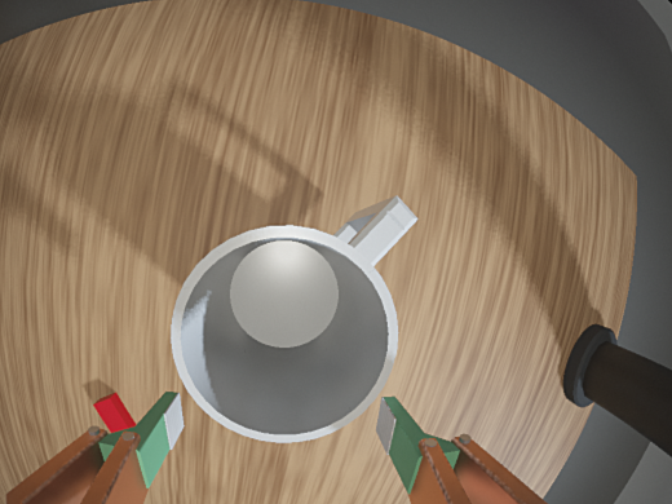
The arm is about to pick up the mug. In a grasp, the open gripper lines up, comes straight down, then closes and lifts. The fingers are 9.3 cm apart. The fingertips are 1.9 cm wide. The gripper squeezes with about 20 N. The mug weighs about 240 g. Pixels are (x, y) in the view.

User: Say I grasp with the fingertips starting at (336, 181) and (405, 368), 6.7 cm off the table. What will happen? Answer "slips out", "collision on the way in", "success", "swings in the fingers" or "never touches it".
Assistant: success
